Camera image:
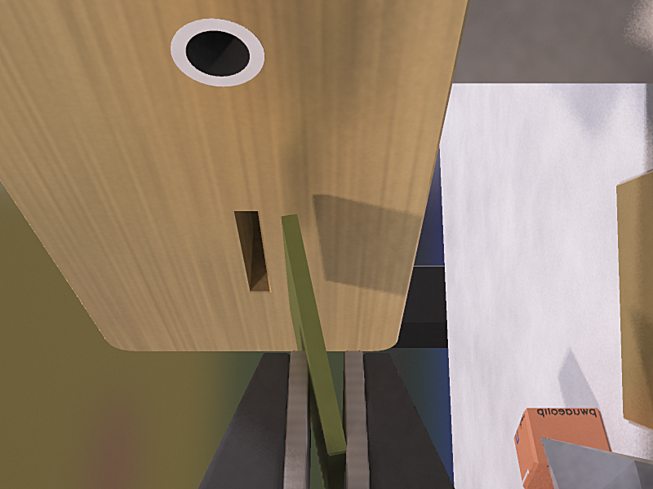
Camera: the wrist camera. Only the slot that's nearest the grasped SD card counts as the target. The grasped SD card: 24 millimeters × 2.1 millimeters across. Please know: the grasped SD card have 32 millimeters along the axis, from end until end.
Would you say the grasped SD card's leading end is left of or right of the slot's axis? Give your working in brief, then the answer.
Leading end at (293, 265), slot at (253, 256)
Gap along the axis ≈ 5.6 mm
Pushed straight in, it lands at (293, 231)
Its miss has a component of 39.4 px right
Scale that way ≈ 6.67 px/mm
Offset = 39.4 / 6.67 = 5.9 mm
Answer: Right

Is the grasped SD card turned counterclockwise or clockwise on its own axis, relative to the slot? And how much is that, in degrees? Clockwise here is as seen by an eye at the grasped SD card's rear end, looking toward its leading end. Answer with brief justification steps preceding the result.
Across its leading end, its midline runs from (285, 266) to (300, 264)
Matched to the slot, that would run from (285, 266) to (300, 264)
So it's rolled about 0°
Answer: 0°

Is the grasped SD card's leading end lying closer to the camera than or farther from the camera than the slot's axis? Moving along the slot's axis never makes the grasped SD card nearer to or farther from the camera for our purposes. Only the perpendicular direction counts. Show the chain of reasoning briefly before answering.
Leading end at (293, 265), slot at (253, 256)
Gap along the axis ≈ 5.6 mm
Pushed straight in, it lands at (293, 231)
Its miss has a component of 26.4 px closer to the camera
Scale that way ≈ 3.34 px/mm
Offset = 26.4 / 3.34 = 7.9 mm
Answer: Closer

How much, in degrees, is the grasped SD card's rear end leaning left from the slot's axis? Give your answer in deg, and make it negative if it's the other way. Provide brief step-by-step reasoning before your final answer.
Leading end at (293, 265)
30 mm back along its center line: (334, 471)
If it were straight, that would be at (287, 481)
The difference has a component of 45.1 px right
At about 8.29 px/mm, that's 45.1 / 8.29 = 5.4 mm
Its rear end leans asin(5.4 / 30) = 10° that way, so its leading end points left
Answer: -10

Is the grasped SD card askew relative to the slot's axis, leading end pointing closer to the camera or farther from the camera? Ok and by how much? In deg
Farther, 6°

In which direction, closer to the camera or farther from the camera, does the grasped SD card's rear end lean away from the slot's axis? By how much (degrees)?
Closer, 6°

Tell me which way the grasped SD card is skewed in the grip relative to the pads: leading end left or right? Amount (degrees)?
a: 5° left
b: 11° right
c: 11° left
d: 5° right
c

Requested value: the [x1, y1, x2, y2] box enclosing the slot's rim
[233, 212, 269, 292]

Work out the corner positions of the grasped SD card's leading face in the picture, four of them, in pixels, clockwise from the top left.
(280, 215), (296, 212), (303, 306), (289, 308)

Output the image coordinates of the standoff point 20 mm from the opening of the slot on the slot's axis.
(246, 379)

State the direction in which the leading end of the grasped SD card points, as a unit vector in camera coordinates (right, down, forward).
[-0.19, -0.81, 0.56]

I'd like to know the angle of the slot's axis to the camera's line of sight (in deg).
61°

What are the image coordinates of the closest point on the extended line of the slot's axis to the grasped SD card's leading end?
(251, 288)

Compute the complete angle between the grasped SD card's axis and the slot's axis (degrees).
12°
